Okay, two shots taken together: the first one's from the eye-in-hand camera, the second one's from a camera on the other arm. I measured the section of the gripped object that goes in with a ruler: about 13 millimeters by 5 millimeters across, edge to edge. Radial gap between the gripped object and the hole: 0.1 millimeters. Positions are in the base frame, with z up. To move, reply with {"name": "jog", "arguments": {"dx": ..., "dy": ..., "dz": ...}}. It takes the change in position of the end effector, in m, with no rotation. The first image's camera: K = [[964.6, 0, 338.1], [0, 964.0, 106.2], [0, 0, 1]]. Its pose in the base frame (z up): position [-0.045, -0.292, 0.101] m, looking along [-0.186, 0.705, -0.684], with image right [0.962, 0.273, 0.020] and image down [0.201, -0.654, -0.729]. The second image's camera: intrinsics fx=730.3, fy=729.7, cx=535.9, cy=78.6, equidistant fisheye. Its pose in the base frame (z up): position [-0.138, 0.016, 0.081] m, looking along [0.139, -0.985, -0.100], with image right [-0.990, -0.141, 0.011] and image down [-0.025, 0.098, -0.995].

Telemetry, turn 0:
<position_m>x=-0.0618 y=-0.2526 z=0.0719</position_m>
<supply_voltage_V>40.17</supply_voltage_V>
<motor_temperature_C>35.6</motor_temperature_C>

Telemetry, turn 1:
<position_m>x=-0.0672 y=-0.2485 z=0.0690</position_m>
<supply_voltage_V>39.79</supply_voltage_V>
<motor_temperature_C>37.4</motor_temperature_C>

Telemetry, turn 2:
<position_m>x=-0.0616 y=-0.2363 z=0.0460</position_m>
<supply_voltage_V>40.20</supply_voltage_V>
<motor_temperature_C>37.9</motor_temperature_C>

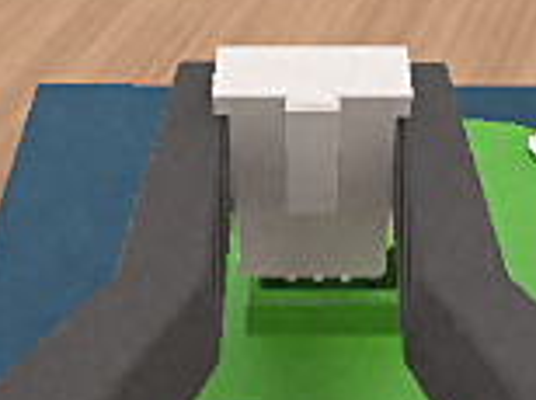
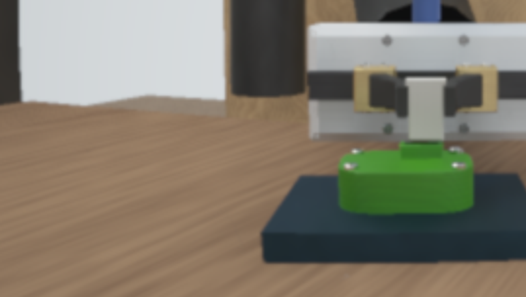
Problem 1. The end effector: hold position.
{"name": "jog", "arguments": {"dx": 0.0000, "dy": 0.0000, "dz": 0.0000}}

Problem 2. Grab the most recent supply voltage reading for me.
40.20 V
